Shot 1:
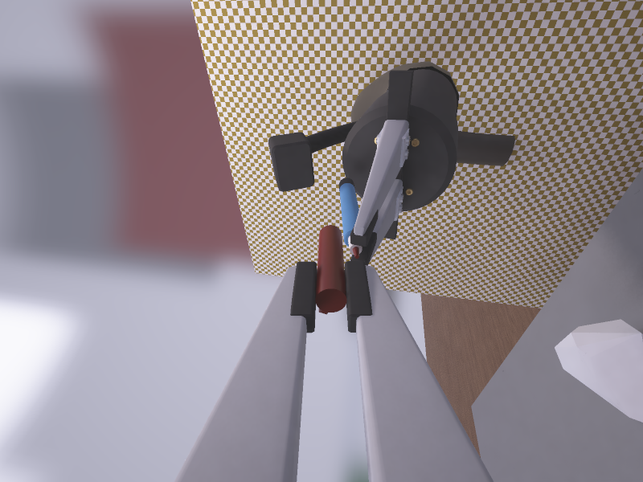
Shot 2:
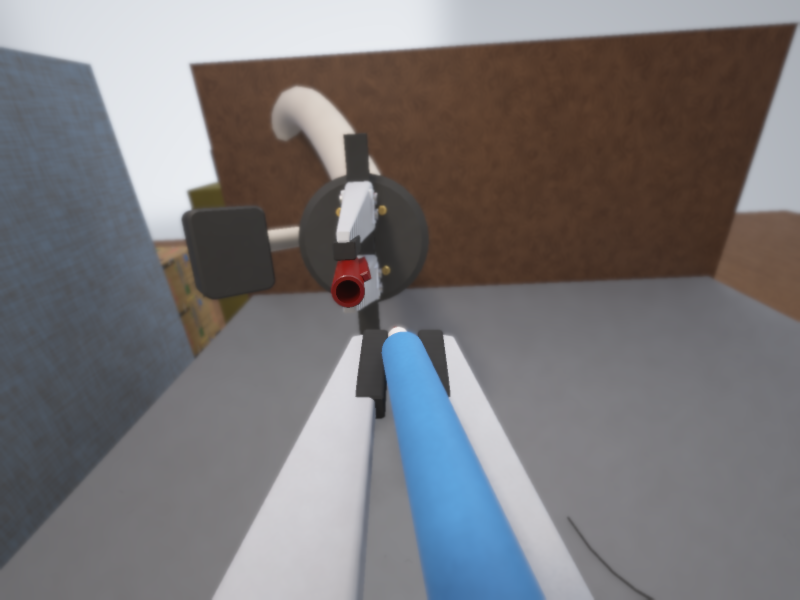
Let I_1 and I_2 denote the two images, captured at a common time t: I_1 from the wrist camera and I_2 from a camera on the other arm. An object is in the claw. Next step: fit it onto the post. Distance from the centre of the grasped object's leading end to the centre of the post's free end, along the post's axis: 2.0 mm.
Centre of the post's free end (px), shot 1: (356, 256)
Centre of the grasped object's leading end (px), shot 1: (330, 234)
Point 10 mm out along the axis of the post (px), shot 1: (359, 270)
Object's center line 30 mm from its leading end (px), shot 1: (330, 282)
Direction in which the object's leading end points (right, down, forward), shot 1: [0.01, -0.51, 0.86]
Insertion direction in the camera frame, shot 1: [0.01, -0.51, 0.86]
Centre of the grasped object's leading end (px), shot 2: (348, 291)
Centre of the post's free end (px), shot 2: (395, 329)
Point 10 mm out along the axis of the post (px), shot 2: (391, 318)
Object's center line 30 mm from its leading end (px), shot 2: (349, 271)
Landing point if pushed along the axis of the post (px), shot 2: (348, 293)
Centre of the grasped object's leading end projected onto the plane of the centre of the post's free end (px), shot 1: (330, 232)
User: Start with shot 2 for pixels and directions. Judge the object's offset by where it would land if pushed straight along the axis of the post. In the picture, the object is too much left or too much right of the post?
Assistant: Too much left
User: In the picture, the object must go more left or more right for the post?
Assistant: More right
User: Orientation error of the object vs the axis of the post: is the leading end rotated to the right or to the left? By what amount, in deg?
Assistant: 0°
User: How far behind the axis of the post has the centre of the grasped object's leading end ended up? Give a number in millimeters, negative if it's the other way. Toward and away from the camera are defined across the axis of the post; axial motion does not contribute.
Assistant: -12
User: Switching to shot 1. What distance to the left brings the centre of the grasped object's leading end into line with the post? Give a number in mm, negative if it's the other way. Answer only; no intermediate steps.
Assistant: -10
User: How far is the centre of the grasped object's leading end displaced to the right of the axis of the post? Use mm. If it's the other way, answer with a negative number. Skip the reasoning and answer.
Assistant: -10
